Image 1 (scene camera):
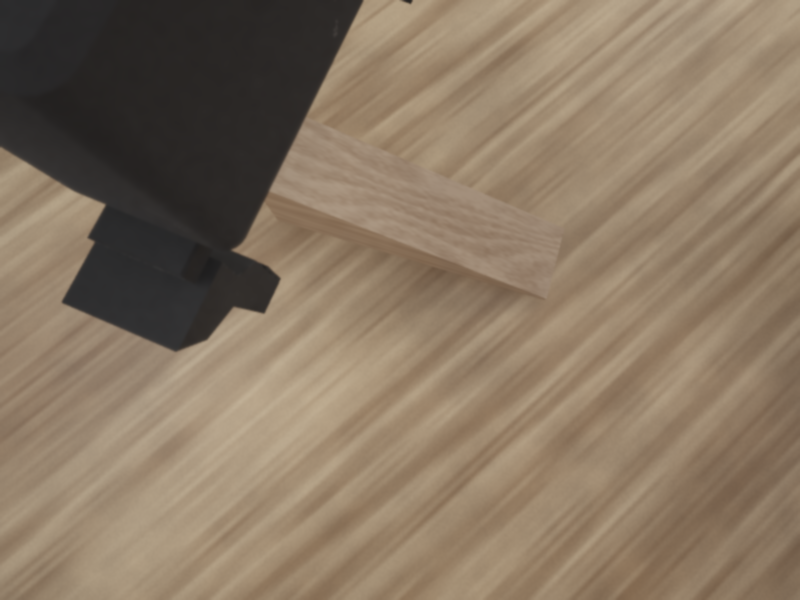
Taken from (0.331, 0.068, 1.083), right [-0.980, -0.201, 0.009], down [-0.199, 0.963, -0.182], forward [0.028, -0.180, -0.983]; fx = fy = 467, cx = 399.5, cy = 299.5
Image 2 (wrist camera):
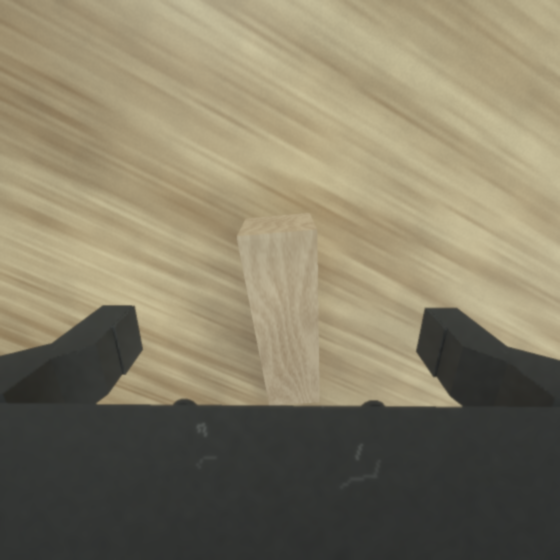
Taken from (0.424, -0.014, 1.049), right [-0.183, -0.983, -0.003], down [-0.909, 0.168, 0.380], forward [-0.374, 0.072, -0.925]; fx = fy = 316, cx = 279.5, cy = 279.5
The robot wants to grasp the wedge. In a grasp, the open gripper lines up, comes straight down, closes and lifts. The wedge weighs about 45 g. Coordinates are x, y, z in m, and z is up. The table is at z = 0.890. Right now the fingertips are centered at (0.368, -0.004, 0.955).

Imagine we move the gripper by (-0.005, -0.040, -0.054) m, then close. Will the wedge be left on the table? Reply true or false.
true

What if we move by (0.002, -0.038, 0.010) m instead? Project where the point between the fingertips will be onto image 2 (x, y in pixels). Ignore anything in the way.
(402, 321)
